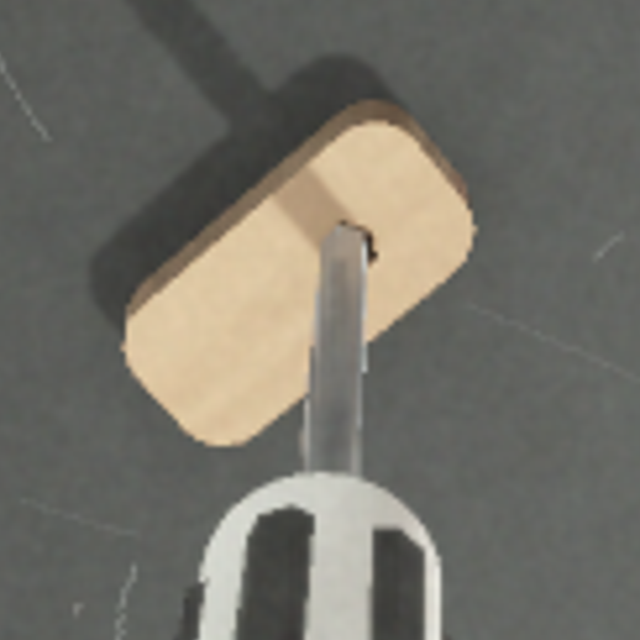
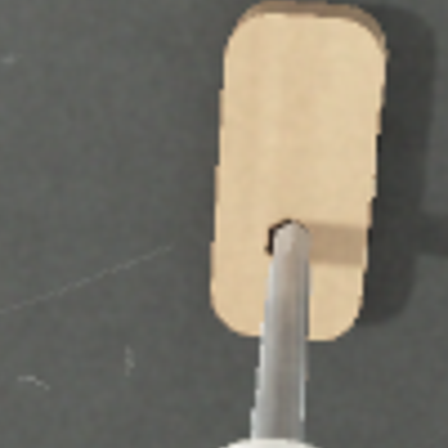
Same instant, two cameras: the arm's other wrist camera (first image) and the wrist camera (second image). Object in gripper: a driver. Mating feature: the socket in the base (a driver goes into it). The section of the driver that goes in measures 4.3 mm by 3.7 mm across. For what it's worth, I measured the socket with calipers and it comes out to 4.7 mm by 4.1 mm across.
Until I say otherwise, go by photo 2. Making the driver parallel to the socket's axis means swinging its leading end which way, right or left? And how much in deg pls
4° right
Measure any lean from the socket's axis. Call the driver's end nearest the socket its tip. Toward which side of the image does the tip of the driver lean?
Left
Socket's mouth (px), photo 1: (349, 249)
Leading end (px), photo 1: (344, 247)
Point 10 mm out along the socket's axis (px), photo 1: (351, 291)
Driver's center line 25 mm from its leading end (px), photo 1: (337, 344)
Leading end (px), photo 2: (292, 241)
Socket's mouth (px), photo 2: (287, 241)
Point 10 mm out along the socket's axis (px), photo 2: (278, 272)
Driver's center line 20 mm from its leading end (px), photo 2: (287, 307)
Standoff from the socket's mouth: 0 mm
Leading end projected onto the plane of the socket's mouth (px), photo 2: (292, 240)
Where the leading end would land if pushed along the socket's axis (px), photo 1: (344, 246)
